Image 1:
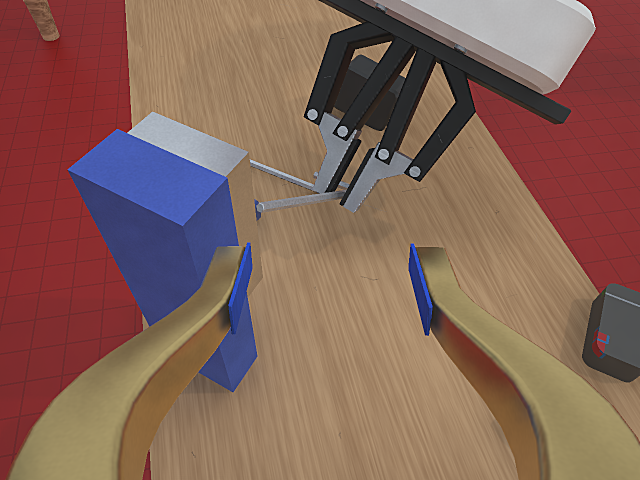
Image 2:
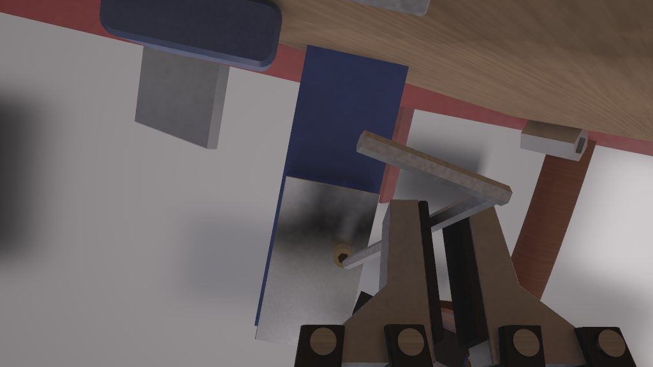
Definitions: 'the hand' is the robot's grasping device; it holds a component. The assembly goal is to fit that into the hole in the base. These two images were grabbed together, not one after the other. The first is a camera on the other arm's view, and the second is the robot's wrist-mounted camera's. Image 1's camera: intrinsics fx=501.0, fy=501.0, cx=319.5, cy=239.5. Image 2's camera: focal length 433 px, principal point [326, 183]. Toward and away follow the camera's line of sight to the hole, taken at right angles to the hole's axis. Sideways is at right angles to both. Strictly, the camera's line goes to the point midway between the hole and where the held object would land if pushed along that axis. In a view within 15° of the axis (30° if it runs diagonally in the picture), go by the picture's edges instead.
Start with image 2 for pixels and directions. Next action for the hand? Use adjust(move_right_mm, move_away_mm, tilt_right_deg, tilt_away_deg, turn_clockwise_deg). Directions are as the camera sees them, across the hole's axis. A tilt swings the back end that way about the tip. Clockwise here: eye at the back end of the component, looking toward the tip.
adjust(-1.0, 0.6, -22, 29, -8)
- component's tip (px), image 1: [259, 207]
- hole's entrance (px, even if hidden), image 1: [247, 218]
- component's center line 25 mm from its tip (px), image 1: [299, 201]
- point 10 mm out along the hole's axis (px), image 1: [262, 200]
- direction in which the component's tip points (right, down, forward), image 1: [-0.54, 0.16, -0.83]
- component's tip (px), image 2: [347, 263]
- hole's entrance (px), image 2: [343, 258]
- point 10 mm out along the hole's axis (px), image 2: [344, 269]
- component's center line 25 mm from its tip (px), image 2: [377, 249]
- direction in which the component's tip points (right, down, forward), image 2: [-0.31, 0.33, 0.89]
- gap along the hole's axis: 7 mm
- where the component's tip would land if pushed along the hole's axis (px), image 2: [346, 256]
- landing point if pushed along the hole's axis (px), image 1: [249, 220]
